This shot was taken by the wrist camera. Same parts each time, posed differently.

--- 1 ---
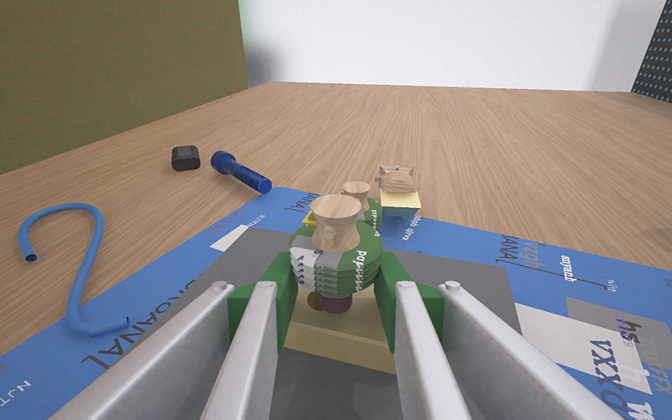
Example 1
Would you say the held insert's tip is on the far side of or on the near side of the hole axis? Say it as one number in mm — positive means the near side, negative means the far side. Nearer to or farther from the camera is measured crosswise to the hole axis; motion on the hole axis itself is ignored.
3

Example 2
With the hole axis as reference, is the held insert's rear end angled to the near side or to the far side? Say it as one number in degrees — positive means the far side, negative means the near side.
0

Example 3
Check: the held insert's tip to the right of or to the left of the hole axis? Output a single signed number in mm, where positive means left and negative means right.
-6

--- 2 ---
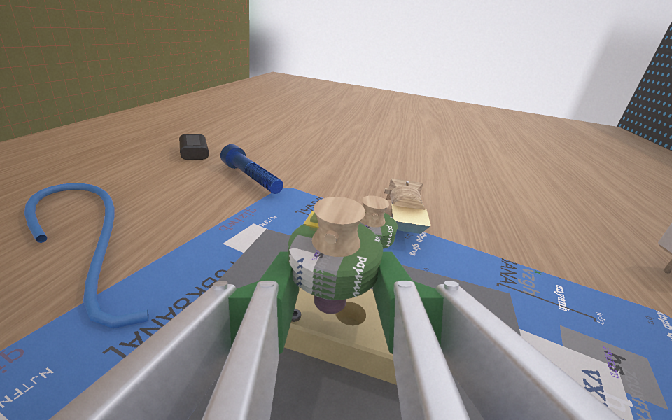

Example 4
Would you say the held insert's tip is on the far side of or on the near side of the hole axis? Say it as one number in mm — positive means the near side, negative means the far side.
6

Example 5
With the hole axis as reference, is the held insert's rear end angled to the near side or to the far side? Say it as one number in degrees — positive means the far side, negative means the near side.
-3

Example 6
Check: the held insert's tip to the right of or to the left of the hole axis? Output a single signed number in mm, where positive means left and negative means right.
11
